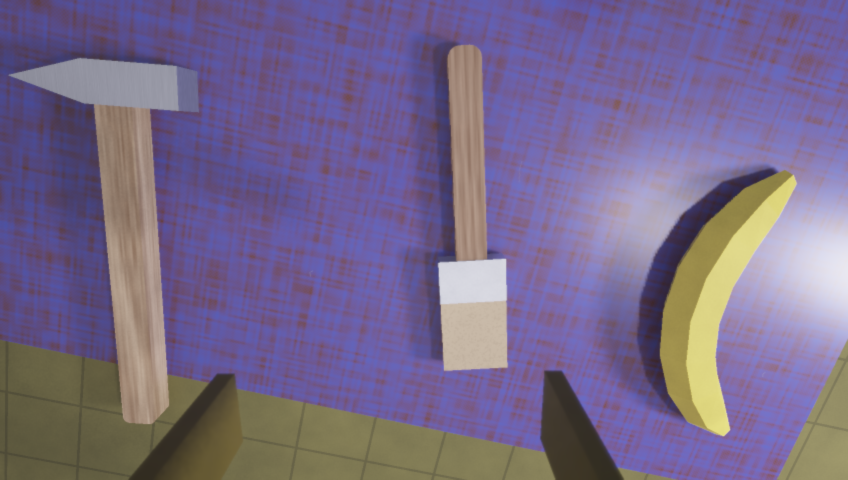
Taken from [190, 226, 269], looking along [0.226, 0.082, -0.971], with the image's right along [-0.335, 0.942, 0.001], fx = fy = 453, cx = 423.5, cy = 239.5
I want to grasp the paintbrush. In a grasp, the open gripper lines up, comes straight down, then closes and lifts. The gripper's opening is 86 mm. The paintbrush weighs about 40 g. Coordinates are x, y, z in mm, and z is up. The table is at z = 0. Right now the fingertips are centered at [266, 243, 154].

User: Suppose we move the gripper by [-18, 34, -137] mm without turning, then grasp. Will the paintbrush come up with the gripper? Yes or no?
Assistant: No

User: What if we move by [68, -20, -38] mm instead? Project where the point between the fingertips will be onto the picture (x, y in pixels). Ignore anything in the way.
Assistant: [296, 474]

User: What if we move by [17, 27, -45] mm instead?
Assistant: [449, 394]
